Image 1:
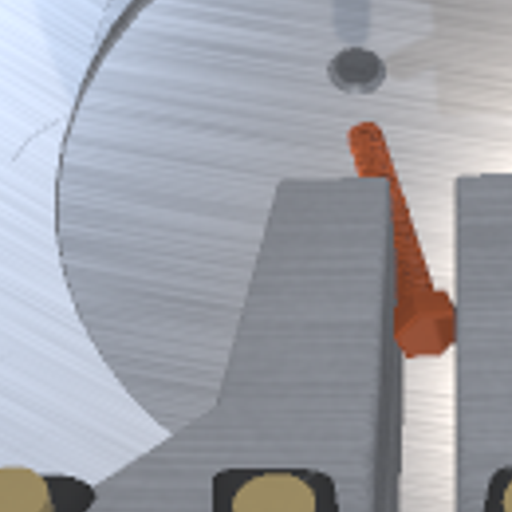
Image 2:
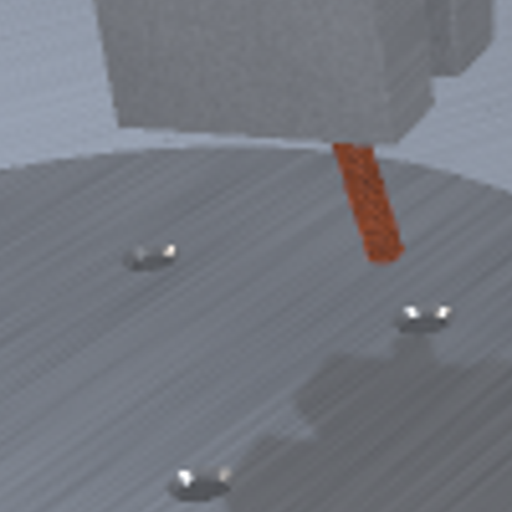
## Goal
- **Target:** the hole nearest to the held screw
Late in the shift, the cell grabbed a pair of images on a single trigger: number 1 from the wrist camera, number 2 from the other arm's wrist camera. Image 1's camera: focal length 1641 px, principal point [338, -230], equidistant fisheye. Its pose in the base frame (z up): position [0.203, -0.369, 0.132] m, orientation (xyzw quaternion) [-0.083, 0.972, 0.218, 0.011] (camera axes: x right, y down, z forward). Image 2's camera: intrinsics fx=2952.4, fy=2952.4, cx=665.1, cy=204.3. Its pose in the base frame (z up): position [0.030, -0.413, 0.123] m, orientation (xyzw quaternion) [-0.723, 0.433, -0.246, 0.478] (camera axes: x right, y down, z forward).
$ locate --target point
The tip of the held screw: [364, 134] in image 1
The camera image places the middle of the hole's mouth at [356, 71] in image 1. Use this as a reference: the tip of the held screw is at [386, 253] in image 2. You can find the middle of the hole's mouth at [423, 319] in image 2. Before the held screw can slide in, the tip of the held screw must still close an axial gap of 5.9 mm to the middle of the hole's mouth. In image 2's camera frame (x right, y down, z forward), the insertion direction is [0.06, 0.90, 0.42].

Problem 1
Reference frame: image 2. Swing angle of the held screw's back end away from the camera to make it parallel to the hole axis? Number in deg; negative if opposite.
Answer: 11.4
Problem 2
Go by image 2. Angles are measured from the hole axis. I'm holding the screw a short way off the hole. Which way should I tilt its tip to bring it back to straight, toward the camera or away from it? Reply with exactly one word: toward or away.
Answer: toward
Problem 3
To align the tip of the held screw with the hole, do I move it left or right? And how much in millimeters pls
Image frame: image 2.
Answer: Right, 2.3 mm
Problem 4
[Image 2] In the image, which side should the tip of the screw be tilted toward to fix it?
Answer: Left
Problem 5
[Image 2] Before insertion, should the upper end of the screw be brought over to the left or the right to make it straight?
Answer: right
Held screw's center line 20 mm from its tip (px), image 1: [419, 304]
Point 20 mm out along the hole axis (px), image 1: [344, 225]
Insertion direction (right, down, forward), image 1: [0.06, -0.42, 0.90]
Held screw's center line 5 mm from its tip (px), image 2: [370, 203]
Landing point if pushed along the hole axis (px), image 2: [393, 321]
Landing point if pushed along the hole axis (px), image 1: [367, 92]
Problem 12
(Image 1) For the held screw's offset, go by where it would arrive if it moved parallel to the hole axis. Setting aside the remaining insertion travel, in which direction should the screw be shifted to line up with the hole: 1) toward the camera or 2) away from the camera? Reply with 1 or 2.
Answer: 1
